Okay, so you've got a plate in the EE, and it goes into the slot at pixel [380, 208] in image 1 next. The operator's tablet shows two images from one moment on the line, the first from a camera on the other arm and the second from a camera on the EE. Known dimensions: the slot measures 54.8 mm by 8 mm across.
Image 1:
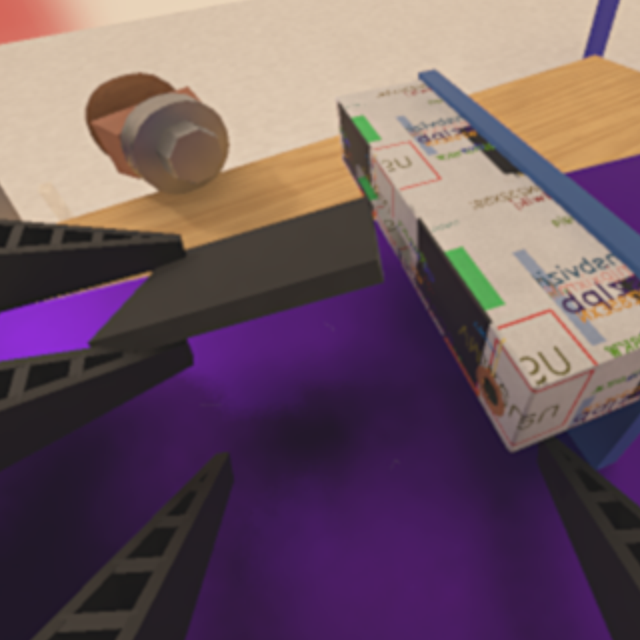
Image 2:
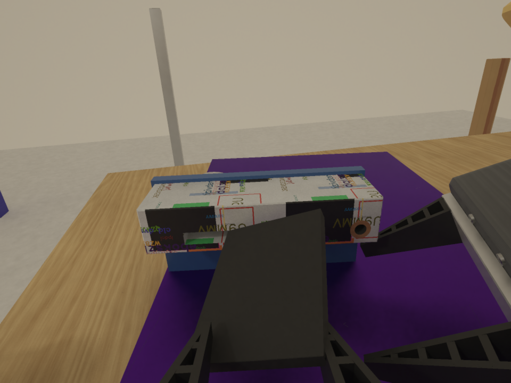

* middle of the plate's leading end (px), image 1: (374, 231)
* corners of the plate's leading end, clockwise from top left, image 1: (367, 195), (372, 212), (384, 282), (377, 259)
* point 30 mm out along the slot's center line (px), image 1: (297, 230)
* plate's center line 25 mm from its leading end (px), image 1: (292, 254)
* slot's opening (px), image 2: (231, 236)
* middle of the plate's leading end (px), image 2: (274, 224)
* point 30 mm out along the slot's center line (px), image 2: (227, 269)
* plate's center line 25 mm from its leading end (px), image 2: (268, 259)
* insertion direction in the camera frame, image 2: [-0.03, -0.41, 0.91]
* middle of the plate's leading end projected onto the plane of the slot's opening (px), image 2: (272, 215)
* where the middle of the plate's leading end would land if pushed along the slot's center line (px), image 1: (406, 222)
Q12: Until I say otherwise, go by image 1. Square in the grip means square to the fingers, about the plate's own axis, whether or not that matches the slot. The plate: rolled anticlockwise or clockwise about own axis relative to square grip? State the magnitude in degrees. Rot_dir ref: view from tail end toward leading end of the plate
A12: anticlockwise, 22°
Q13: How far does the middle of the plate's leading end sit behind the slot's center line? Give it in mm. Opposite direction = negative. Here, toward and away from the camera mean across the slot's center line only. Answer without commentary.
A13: -27
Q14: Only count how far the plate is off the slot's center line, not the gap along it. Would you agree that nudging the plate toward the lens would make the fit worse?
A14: Yes
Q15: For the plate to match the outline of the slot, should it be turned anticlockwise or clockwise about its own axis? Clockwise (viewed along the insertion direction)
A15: clockwise
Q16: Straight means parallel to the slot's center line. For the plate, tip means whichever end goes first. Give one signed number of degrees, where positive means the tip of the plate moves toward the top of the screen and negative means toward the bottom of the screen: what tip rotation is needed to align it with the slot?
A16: -2
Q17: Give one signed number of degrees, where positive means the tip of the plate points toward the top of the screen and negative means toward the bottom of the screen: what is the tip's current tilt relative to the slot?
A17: 2
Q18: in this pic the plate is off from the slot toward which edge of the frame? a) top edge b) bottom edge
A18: b
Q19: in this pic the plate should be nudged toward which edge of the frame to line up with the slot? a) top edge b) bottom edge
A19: a
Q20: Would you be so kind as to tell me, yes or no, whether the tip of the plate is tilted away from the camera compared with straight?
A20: No
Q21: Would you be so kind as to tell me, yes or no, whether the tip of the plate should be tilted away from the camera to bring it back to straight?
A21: Yes
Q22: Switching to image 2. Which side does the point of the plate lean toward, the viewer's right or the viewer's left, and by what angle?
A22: The viewer's right, 10°
